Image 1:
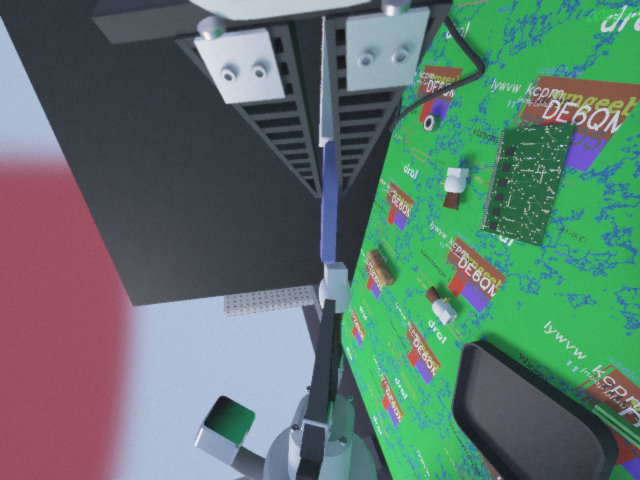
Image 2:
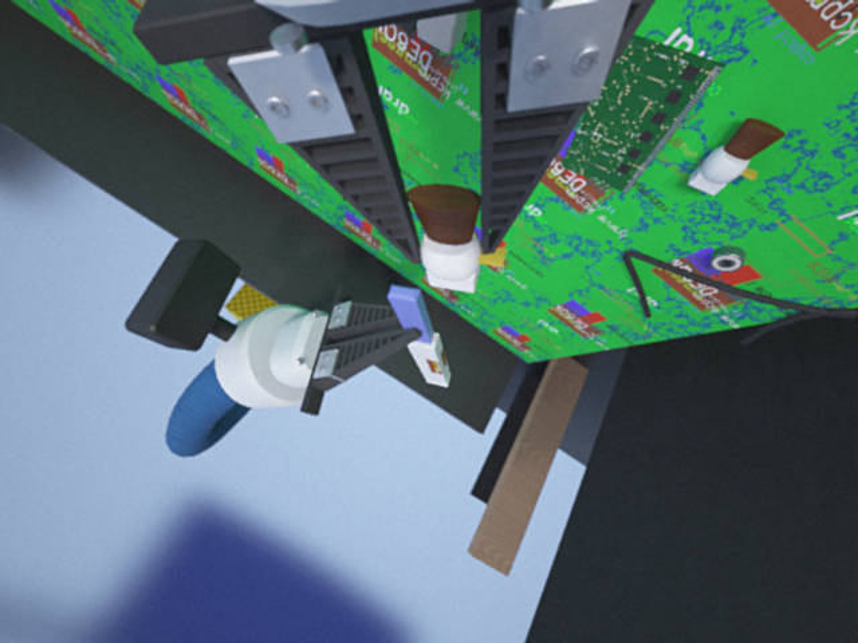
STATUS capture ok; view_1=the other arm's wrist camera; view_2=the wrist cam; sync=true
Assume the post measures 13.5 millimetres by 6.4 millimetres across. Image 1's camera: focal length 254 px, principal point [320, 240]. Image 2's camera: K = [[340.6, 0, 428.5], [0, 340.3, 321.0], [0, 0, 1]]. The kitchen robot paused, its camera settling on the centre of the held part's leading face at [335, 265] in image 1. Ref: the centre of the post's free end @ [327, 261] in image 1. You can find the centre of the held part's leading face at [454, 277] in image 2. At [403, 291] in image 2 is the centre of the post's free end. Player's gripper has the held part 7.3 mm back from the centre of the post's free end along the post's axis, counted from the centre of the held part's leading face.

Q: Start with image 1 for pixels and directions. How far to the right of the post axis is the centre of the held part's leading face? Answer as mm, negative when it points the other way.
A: 4.5
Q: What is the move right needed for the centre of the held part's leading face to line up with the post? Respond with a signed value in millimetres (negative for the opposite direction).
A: -4.5
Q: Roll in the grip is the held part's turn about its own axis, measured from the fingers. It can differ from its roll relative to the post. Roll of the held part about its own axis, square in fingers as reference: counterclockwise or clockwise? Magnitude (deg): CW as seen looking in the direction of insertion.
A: 16 deg clockwise
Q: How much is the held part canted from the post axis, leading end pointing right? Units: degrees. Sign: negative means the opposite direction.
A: -1
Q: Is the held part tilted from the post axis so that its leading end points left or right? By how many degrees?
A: 1 deg left
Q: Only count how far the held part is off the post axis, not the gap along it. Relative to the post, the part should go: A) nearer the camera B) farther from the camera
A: A
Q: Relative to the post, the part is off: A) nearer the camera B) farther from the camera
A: B
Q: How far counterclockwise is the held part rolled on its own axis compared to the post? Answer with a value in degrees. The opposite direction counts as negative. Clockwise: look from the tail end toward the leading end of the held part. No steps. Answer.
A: 0
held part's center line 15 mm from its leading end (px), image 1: [334, 289]
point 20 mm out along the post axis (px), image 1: [326, 299]
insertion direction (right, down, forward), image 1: [0.03, -0.99, -0.14]
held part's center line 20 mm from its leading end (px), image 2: [450, 247]
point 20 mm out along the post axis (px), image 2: [392, 266]
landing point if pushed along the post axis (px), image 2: [455, 286]
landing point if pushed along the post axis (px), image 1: [335, 253]
